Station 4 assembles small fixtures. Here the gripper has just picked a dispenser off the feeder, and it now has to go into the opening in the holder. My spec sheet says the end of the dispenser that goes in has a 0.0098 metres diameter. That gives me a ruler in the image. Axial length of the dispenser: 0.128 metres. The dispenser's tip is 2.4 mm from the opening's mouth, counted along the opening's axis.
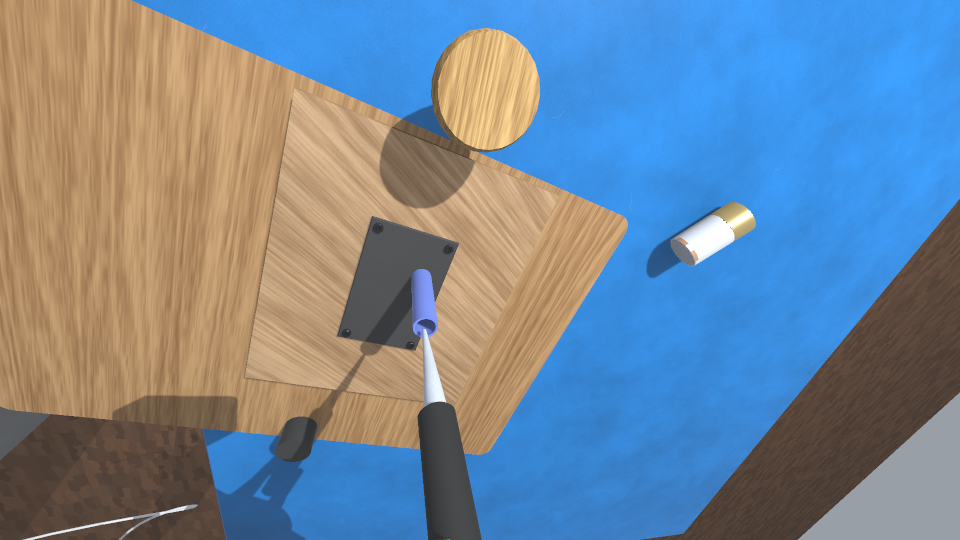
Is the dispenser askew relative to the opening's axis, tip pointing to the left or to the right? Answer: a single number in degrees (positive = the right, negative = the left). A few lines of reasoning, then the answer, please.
Tip at [424, 330]
50 mm back along its center line: [435, 406]
If it were straight, that would be at [430, 406]
The difference has a component of 5.2 px to the right
At about 2.5 px/mm, that's 5.2 / 2.5 = 2.1 mm
Its tail end leans asin(2.1 / 50) = 2° that way, so its tip points to the left
=> -2
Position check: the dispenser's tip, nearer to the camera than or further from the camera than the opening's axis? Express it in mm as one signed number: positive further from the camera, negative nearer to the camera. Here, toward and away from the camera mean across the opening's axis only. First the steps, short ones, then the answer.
Tip at [424, 330], opening at [425, 327]
Gap along the axis ≈ 2.4 mm
Pushed straight in, it lands at [424, 327]
Its miss has a component of 0.1 px nearer to the camera
Scale that way ≈ 1.49 px/mm
Offset = 0.1 / 1.49 = 0.1 mm
=> -0.1
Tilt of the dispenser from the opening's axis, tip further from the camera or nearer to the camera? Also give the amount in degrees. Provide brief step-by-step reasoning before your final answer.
Tip at [424, 330]
50 mm back along its center line: [435, 406]
If it were straight, that would be at [430, 406]
The difference has a component of 1.1 px further from the camera
At about 1.72 px/mm, that's 1.1 / 1.72 = 0.6 mm
Its tail end leans asin(0.6 / 50) = 1° that way, so its tip points nearer to the camera
=> nearer, 1°
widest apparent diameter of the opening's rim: 21 px
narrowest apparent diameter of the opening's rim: 16 px
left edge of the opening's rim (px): [415, 328]
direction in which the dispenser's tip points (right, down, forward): [-0.23, -0.47, 0.85]
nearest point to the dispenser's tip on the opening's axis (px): [425, 330]
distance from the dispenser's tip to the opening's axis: 0.8 mm
